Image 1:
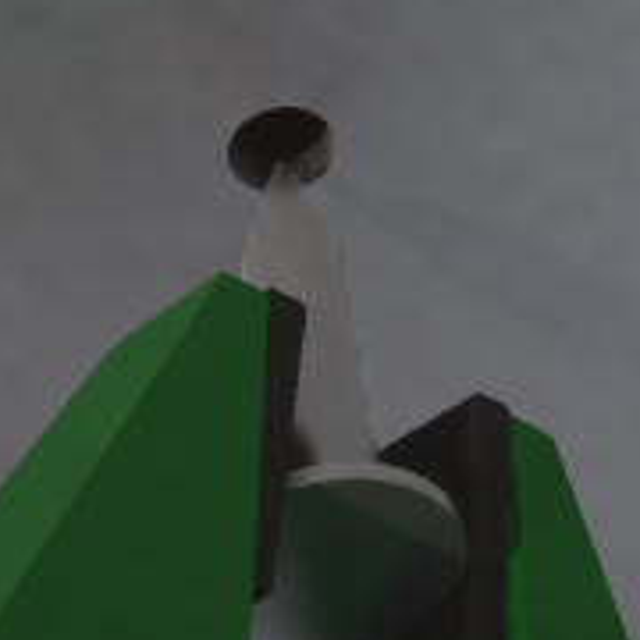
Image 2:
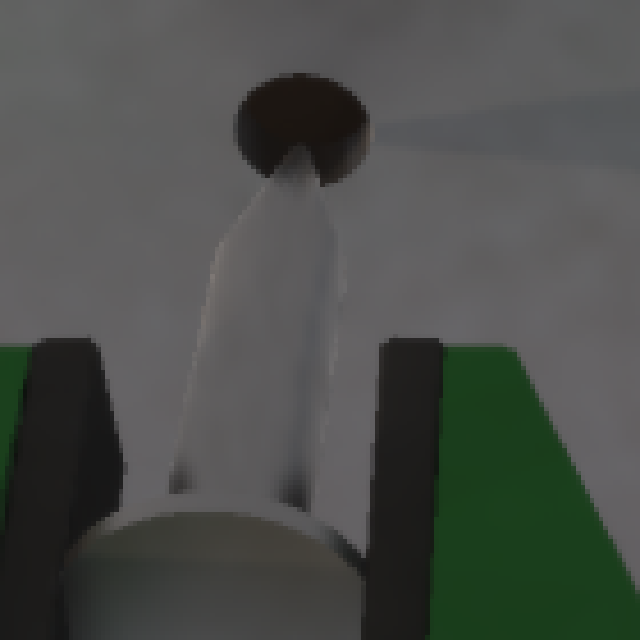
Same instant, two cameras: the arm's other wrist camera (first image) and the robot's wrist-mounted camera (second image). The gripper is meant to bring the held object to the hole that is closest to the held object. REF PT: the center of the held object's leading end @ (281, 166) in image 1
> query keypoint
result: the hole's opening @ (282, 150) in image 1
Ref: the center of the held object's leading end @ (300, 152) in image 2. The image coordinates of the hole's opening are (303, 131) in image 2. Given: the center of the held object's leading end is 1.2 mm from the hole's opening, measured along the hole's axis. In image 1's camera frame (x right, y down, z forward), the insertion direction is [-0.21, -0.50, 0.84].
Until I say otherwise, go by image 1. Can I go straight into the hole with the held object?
Yes. It's lined up and straight, so slide it straight in.
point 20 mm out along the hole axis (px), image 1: (316, 399)
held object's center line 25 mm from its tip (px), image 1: (324, 497)
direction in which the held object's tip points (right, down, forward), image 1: [-0.21, -0.50, 0.84]
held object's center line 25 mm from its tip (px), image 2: (232, 548)
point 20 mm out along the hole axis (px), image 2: (253, 429)
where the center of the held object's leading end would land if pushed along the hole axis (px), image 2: (303, 136)
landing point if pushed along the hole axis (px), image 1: (279, 153)
